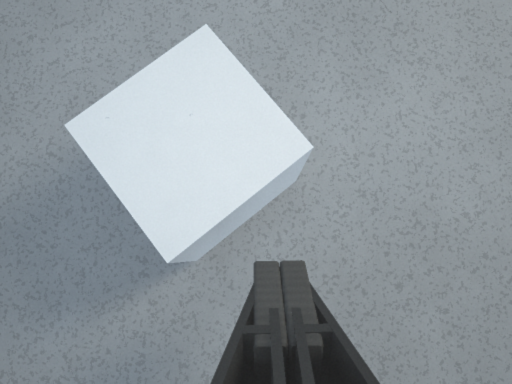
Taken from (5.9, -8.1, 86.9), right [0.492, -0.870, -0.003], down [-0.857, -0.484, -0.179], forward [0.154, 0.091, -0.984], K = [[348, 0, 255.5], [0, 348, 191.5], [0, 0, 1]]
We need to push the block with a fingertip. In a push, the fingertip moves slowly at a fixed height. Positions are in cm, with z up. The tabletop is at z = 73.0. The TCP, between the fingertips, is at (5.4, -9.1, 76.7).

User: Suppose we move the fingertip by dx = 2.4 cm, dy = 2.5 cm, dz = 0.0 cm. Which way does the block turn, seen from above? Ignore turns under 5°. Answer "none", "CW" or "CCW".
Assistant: CCW

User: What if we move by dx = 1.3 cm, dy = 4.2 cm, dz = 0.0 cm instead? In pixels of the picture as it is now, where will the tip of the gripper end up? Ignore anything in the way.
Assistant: (178, 178)

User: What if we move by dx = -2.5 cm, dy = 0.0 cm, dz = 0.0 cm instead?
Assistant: (233, 369)
